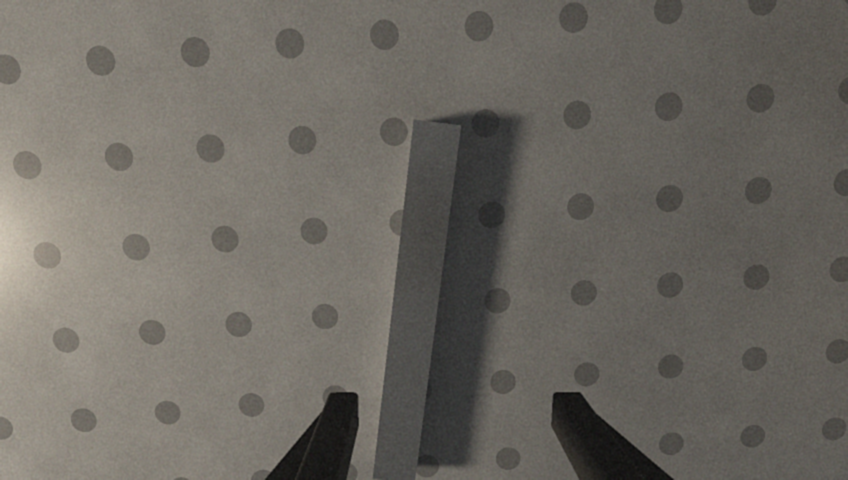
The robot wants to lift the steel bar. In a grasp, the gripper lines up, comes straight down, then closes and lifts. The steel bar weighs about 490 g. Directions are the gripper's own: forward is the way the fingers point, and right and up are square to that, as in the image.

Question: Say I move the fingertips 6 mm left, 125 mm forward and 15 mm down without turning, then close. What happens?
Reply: It's held firmly, and lifts cleanly.
